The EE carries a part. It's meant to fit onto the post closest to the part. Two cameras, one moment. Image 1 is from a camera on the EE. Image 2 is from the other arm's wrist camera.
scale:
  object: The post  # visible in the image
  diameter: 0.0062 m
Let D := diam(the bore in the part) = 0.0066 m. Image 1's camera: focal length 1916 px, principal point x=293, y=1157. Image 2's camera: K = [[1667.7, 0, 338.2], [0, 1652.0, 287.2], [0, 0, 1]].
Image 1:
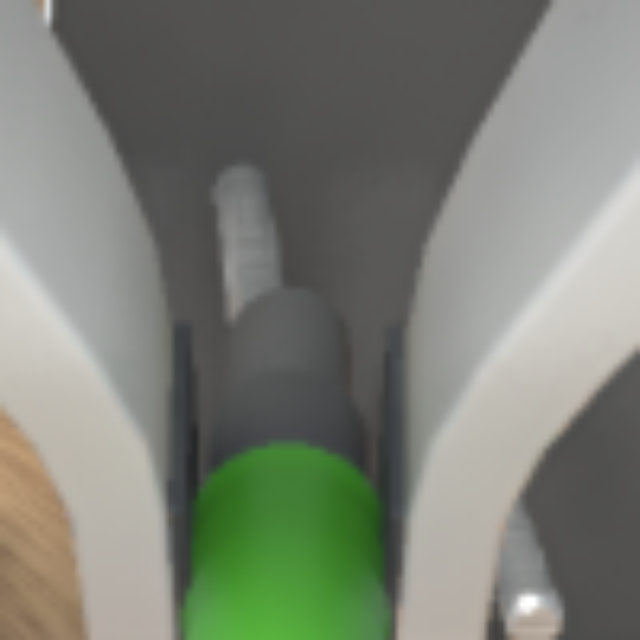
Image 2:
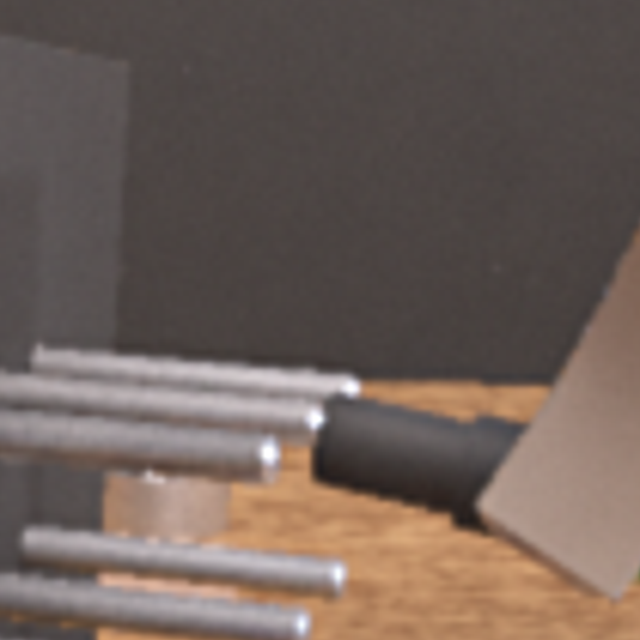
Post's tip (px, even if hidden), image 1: x=265, y=359
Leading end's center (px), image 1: x=289, y=346
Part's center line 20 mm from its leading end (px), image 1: x=287, y=463
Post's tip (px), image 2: x=276, y=461
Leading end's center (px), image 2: x=324, y=437
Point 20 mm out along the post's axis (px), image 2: x=449, y=478
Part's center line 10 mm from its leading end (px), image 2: x=407, y=456
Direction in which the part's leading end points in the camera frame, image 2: [-0.95, -0.21, 0.22]
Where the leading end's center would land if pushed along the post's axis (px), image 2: x=281, y=432
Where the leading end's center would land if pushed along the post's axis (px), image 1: x=285, y=325
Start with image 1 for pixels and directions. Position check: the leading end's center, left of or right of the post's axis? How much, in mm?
2.4 mm right
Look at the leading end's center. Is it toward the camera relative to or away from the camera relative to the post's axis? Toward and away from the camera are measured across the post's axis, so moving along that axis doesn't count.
Toward
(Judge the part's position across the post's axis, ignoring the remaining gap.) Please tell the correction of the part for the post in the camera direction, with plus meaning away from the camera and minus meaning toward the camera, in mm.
+2.7 mm
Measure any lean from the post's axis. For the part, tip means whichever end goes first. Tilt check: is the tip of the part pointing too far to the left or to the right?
right
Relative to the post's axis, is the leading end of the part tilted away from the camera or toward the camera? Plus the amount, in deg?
6° toward
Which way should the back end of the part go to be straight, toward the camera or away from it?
Toward the camera, by 6°.
